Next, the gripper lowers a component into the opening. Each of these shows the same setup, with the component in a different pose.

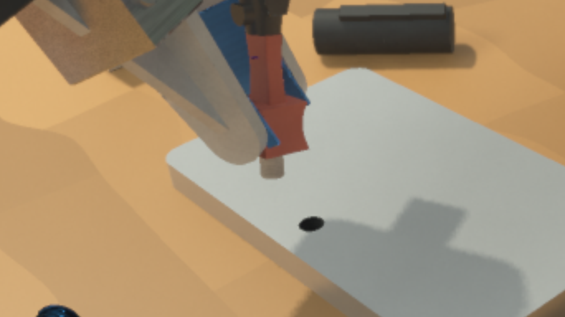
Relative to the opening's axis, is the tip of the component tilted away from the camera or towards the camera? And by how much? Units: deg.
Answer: towards, 13.5°
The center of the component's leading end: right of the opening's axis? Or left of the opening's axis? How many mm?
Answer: left, 6.2 mm
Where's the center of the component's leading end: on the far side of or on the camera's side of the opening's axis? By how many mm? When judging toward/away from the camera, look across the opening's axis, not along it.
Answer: camera's side, 9.9 mm

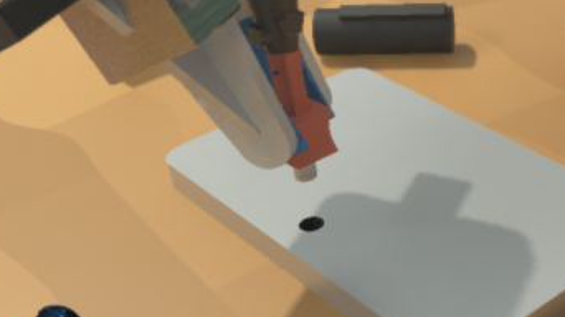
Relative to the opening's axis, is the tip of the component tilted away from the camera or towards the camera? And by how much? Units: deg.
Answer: towards, 4.3°
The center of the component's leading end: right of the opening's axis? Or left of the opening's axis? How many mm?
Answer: right, 0.7 mm
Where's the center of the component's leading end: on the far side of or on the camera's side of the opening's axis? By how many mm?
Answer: camera's side, 4.7 mm

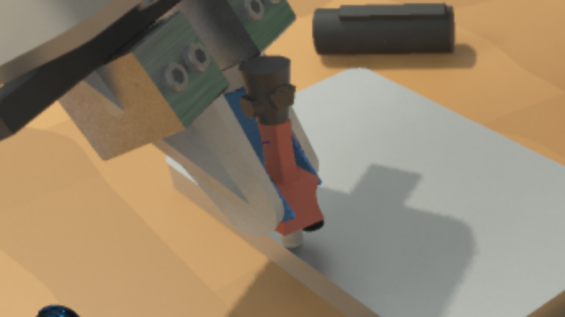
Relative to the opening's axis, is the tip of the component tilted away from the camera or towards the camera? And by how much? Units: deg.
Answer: towards, 6.4°
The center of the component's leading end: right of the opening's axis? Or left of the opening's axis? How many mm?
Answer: left, 4.9 mm
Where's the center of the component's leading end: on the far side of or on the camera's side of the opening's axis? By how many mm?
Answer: camera's side, 6.9 mm

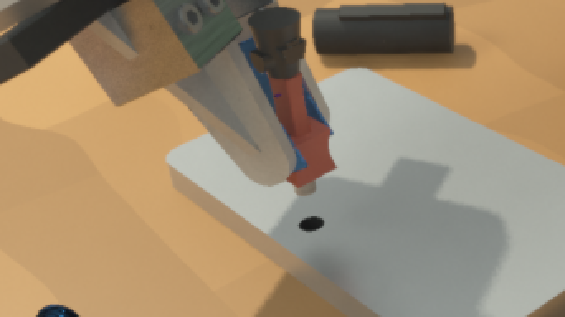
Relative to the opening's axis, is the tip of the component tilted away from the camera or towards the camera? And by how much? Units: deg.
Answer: 0.0°
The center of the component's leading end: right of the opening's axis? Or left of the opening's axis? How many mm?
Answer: 0.0 mm
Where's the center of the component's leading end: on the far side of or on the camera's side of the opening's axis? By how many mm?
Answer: 0.0 mm

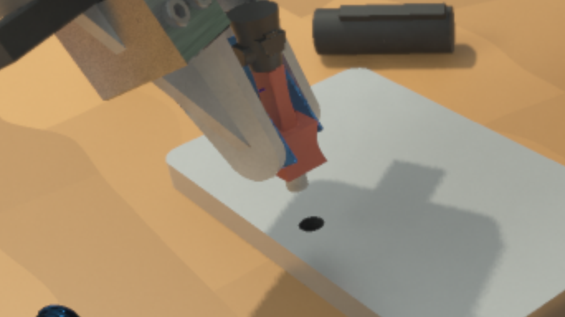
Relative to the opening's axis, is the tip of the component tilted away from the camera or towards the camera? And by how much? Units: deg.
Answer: towards, 2.7°
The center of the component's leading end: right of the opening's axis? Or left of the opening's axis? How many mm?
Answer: left, 1.5 mm
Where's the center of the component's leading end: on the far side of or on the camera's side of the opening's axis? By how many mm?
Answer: camera's side, 0.4 mm

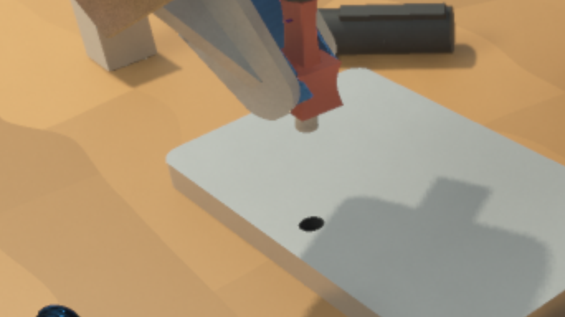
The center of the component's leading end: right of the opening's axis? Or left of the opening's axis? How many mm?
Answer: right, 2.7 mm
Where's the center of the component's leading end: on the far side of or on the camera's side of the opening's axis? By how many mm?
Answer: camera's side, 1.8 mm

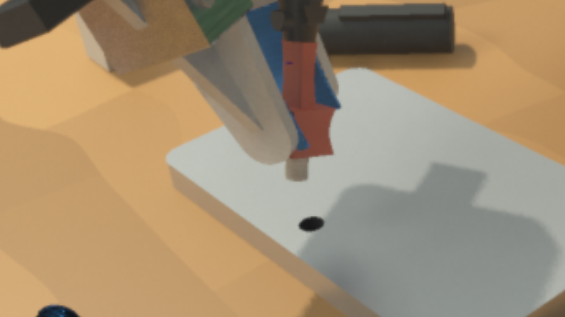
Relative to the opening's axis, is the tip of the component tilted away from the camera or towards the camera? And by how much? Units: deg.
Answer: towards, 18.2°
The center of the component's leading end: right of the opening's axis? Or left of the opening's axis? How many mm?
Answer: left, 1.4 mm
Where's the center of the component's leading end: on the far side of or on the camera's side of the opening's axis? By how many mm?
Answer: camera's side, 3.5 mm

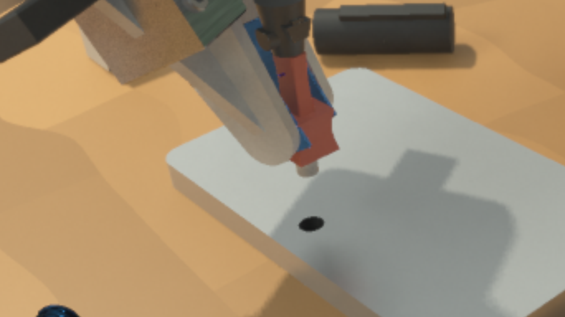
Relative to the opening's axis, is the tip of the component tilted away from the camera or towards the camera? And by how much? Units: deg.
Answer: towards, 1.3°
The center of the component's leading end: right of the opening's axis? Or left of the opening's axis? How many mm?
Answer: right, 1.3 mm
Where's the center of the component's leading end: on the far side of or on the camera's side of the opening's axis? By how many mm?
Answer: far side, 3.9 mm
